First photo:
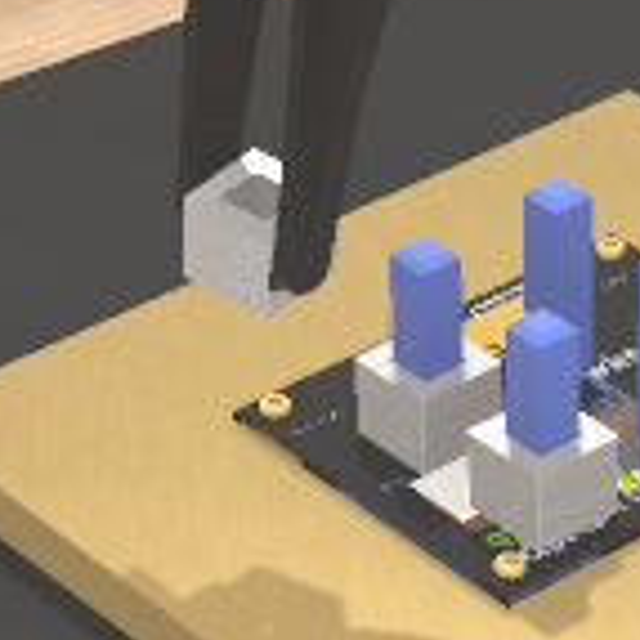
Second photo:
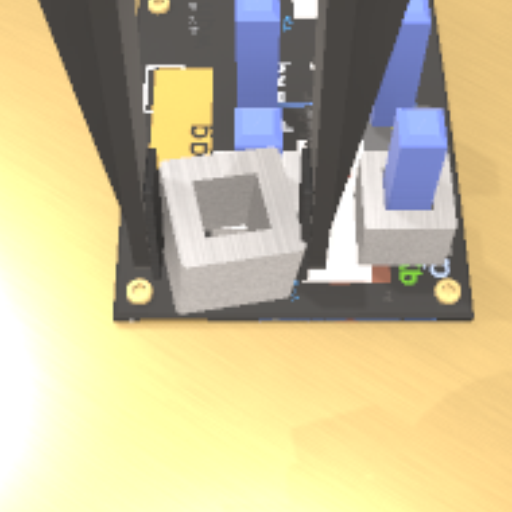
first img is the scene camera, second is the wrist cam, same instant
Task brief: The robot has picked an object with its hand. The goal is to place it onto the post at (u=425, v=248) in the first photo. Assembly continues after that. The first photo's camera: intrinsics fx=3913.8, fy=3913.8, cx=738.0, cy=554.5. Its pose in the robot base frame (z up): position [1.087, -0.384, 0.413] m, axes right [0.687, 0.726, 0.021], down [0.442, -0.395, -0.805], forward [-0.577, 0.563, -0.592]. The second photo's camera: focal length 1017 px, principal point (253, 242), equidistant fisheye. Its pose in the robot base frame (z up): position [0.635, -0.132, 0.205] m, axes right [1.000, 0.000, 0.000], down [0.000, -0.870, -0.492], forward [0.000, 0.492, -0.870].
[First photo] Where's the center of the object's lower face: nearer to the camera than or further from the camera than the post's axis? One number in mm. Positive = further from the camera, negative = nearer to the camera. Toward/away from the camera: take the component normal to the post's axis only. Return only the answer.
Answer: -14
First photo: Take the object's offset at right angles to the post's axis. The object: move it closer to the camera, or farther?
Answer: Farther
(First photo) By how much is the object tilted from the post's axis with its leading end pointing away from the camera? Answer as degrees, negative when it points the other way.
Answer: +5
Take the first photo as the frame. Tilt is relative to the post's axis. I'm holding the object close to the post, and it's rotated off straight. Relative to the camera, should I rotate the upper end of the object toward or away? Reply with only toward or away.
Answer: away
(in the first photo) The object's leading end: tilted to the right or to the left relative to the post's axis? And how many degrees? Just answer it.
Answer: Left, 4 degrees
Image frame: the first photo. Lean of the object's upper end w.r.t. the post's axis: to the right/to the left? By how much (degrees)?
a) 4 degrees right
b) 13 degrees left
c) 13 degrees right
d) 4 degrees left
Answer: a
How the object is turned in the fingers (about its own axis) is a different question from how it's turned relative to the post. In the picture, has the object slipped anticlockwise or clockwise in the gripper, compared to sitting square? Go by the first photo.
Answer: anticlockwise
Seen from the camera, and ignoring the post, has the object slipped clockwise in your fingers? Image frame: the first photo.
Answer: No
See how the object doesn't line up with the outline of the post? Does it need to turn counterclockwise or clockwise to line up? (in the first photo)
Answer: clockwise
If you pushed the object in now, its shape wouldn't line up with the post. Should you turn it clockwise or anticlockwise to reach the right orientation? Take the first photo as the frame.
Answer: Turn it clockwise.
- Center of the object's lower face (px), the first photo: (259, 272)
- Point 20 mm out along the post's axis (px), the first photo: (421, 148)
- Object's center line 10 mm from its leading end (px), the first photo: (260, 224)
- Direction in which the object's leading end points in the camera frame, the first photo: [-0.10, 0.75, 0.65]
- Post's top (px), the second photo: (258, 121)
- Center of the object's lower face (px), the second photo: (222, 255)
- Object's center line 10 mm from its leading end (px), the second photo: (228, 224)
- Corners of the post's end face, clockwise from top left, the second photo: (242, 109), (273, 109), (274, 134), (242, 134)
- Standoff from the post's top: 5 mm
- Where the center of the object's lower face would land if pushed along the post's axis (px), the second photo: (223, 270)
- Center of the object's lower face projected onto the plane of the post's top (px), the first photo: (261, 298)
